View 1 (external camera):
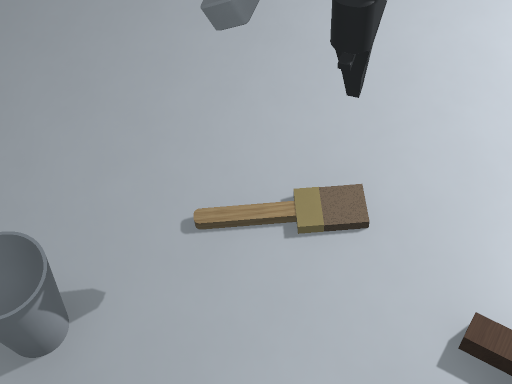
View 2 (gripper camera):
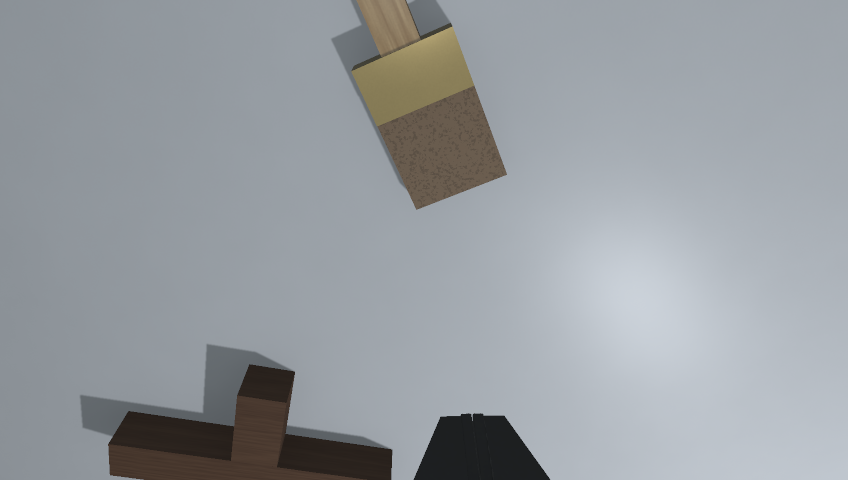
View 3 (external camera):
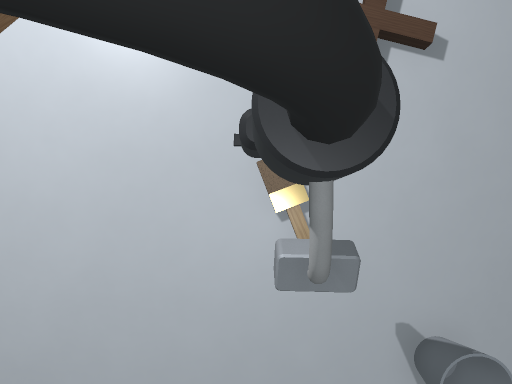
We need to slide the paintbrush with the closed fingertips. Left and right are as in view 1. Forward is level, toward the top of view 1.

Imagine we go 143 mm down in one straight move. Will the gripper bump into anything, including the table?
No
